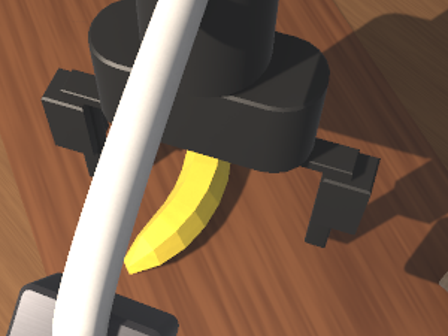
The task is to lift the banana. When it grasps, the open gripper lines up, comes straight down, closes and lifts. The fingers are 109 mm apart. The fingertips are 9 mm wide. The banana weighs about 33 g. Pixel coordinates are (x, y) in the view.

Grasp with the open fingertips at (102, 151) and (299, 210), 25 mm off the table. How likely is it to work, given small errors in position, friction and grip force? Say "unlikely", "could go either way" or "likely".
unlikely
